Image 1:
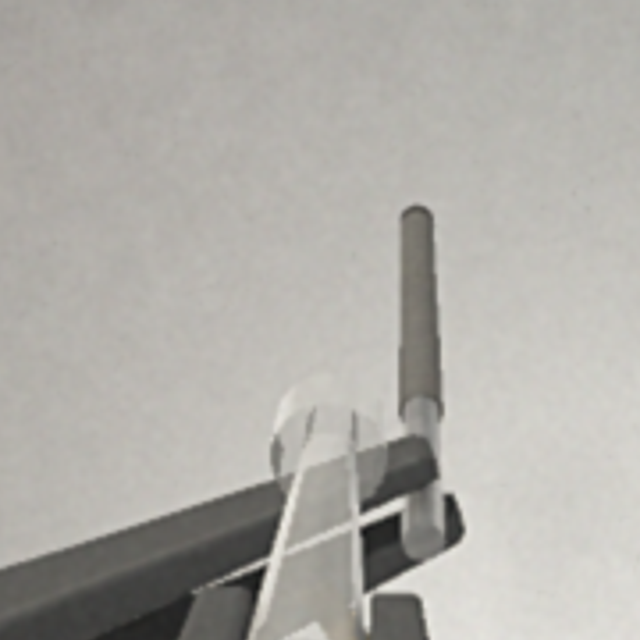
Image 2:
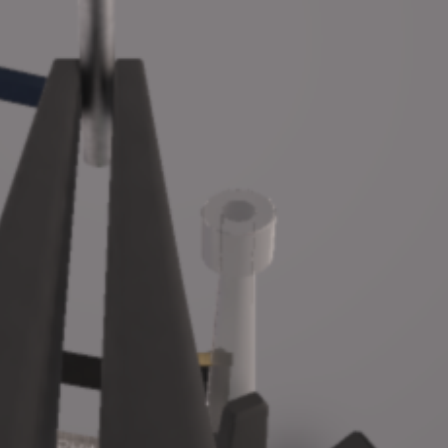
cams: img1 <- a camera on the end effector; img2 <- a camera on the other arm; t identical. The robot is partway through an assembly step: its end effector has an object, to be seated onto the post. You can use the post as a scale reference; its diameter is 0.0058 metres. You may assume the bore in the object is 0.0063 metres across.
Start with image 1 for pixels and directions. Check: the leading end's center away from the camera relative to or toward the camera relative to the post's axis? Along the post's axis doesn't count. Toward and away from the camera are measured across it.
Toward

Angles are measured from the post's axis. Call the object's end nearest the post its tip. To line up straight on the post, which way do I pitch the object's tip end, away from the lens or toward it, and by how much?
Toward the lens, 3°

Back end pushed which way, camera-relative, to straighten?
Away from the camera.

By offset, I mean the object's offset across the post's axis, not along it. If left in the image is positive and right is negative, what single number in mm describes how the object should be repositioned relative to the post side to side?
-12.2 mm
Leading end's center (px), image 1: [332, 424]
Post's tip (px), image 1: [424, 542]
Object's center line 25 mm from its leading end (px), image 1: [322, 510]
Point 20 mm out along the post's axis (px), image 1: [425, 621]
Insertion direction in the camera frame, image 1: [0.01, -0.52, 0.85]
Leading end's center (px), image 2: [238, 210]
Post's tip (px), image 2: [99, 157]
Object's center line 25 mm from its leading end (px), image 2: [234, 305]
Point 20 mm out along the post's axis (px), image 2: [101, 244]
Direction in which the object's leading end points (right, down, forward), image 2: [-0.04, -0.89, -0.46]
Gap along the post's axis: 0.0109 m
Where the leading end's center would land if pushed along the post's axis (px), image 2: [243, 162]
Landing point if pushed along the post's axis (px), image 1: [336, 388]

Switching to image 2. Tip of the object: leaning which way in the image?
Left

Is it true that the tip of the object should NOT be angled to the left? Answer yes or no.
yes
